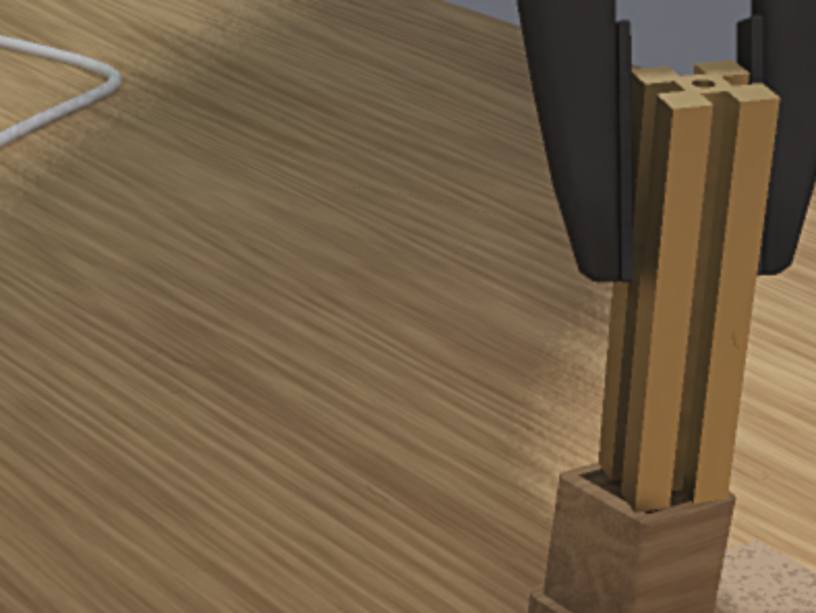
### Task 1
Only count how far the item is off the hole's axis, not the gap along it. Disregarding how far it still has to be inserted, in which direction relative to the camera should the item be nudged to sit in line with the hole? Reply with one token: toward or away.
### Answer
away

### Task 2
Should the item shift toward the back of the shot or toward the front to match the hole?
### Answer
Toward the back

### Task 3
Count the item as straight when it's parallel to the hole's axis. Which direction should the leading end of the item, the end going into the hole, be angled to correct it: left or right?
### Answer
left

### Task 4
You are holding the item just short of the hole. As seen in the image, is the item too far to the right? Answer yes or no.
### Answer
Yes

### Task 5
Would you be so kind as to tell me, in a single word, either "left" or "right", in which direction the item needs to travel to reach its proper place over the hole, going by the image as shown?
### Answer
left

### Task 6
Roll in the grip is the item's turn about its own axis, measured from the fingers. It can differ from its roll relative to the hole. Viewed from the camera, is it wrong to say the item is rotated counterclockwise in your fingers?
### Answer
No

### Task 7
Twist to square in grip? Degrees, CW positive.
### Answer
+9.7°

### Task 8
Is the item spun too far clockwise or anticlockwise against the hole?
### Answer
clockwise

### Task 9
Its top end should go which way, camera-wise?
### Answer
Away from the camera.

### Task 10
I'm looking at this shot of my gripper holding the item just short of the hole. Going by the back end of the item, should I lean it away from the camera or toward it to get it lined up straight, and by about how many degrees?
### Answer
Away from the camera, 7.1°
